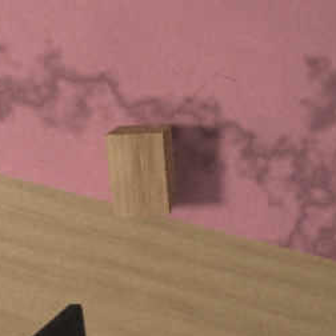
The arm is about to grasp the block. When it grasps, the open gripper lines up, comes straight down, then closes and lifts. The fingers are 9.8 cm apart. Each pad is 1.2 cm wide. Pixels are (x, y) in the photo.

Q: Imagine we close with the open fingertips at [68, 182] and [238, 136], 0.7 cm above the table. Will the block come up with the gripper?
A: Yes
